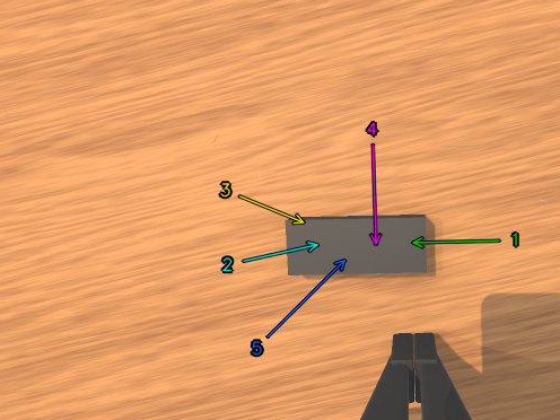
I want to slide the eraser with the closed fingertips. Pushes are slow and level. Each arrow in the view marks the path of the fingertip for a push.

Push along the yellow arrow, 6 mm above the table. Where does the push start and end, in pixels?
From (239, 196) to (303, 222)

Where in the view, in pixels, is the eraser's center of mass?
(358, 243)

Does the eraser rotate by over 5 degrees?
No.
